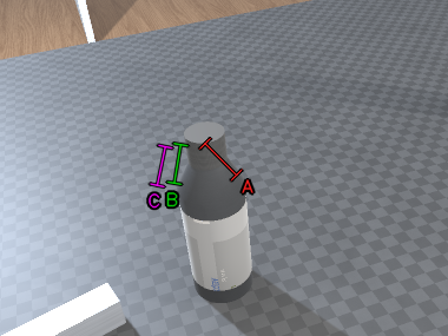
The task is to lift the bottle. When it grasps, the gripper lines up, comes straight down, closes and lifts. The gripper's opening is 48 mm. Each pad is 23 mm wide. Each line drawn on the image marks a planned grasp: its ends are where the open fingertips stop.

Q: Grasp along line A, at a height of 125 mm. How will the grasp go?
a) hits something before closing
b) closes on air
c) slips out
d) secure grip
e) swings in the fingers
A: d
